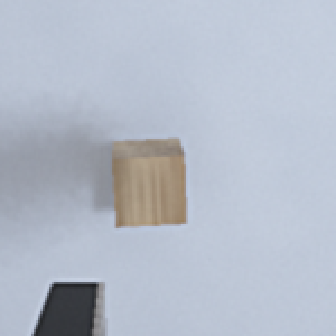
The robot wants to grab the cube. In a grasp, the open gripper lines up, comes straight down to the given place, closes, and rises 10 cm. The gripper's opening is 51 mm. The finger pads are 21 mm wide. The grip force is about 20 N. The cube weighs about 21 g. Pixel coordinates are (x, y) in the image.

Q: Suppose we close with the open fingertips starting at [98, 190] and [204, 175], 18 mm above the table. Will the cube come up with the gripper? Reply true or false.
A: true
